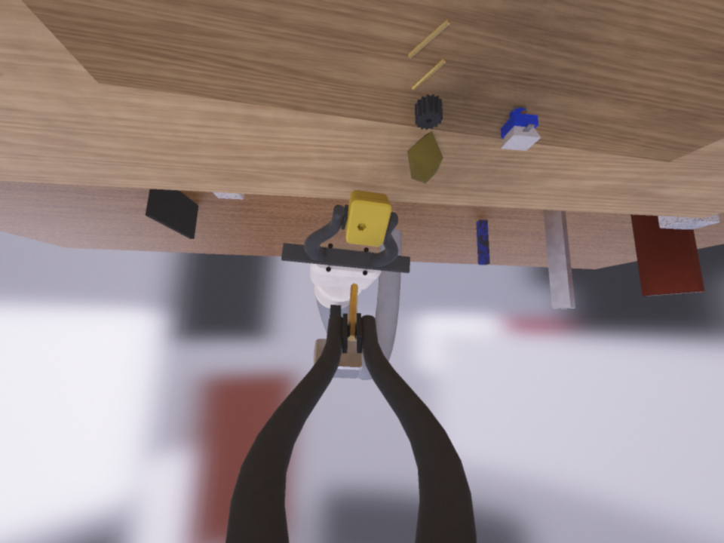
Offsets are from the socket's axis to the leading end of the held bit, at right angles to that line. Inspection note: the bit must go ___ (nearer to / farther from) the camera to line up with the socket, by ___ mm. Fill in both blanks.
Nearer to, 22.4 mm
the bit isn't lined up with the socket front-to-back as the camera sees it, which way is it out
back, away from the camera
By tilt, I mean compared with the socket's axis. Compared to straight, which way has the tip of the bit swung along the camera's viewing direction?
Away from the camera
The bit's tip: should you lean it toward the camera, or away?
toward
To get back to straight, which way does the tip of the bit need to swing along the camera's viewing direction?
Toward the camera
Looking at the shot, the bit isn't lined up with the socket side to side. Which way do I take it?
Right
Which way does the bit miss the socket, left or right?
left
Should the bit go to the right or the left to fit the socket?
It should go to the right.
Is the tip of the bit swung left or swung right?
It's swung right.
